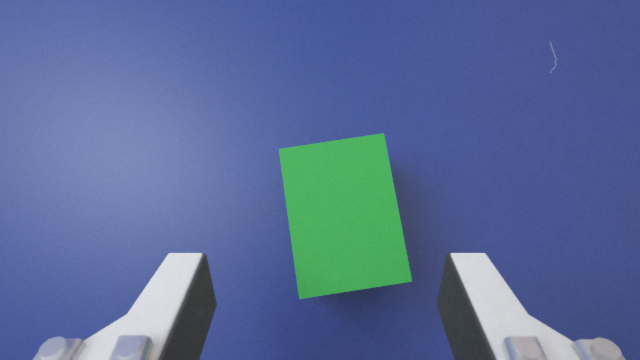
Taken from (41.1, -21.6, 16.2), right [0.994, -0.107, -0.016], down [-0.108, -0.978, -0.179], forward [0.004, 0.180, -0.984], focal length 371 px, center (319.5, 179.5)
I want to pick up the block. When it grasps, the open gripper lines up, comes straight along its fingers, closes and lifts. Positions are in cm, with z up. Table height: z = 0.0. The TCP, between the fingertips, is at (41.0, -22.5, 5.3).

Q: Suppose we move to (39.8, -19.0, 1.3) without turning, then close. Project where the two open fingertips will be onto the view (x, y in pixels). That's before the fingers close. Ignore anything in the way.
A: (207, 187) and (366, 186)

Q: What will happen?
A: A finger hits the block on the way in.

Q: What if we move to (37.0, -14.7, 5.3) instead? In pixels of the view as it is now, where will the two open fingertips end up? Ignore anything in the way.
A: (76, 45) and (277, 43)

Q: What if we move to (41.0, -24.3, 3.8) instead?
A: (229, 335) and (436, 336)

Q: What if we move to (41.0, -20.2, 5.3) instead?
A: (207, 202) and (427, 201)
